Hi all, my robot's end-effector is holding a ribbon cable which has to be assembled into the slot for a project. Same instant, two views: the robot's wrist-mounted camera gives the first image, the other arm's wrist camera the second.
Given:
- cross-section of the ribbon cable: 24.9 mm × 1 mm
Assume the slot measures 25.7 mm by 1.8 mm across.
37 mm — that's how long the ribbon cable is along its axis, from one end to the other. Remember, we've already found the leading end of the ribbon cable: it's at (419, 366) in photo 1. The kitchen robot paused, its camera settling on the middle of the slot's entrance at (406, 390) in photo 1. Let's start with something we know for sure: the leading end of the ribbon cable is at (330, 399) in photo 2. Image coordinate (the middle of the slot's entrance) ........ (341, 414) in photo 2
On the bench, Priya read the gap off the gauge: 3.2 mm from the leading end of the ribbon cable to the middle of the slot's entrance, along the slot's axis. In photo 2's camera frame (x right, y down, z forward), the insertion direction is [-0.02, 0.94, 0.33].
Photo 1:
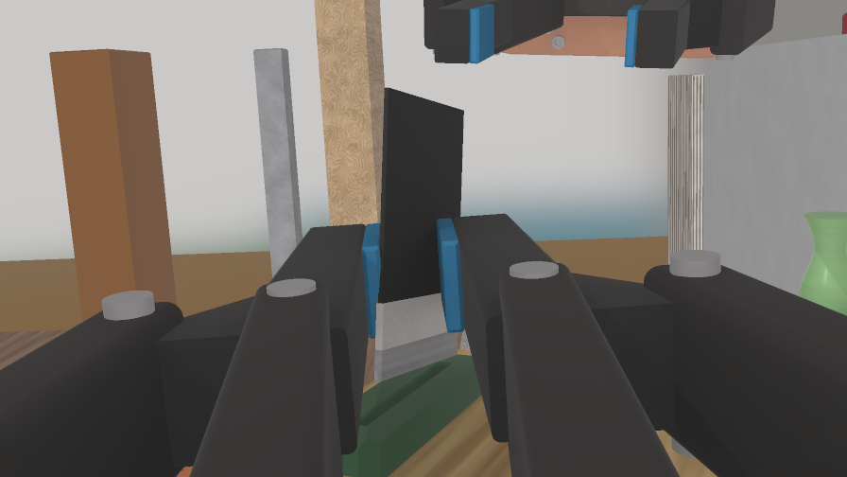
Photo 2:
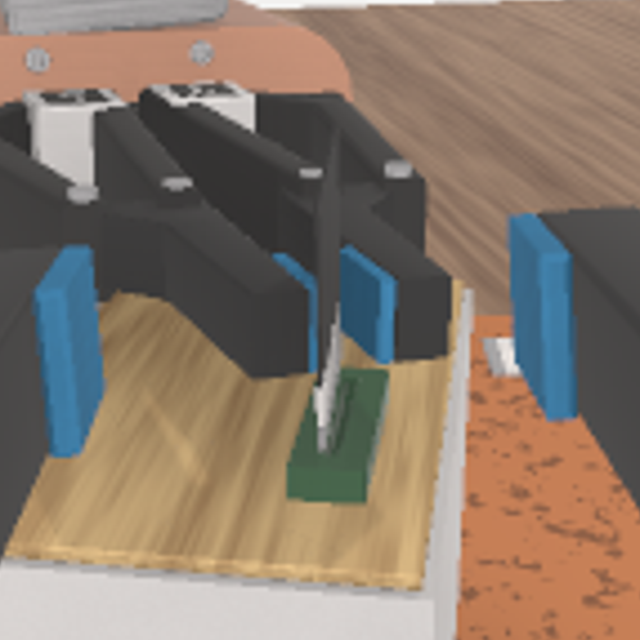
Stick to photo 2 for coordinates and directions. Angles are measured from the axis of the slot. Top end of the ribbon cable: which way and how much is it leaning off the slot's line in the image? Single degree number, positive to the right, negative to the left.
-2°
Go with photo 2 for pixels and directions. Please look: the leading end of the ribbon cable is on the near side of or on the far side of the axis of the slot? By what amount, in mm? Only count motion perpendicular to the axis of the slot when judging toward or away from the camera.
1.5 mm to the near side
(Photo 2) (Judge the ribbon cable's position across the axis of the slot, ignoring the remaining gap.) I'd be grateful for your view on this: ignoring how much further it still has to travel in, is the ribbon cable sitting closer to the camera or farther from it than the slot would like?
closer
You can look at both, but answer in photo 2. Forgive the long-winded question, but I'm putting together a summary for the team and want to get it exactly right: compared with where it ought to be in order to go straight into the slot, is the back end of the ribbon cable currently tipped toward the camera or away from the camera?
Toward
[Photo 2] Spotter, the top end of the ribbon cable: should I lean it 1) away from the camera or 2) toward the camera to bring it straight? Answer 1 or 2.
1
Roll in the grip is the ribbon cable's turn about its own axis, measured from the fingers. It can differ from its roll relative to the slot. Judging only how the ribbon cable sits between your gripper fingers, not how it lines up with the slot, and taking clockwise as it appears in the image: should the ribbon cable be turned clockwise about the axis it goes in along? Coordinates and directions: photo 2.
No
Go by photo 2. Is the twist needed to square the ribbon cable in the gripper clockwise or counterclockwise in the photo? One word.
counterclockwise
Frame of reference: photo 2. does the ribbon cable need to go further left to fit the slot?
no
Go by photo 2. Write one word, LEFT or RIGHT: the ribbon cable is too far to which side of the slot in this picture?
LEFT
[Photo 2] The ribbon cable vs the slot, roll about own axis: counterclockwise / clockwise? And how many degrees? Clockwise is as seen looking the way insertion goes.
1° counterclockwise
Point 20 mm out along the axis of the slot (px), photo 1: (398, 251)
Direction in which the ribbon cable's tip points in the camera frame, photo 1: [-0.03, 1.00, 0.03]
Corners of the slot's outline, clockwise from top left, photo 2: (346, 378), (357, 379), (336, 455), (323, 454)
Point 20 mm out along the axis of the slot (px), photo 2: (344, 284)
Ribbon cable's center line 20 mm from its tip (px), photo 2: (328, 276)
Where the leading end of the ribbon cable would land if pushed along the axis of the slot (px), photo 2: (330, 419)
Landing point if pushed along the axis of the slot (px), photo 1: (420, 387)
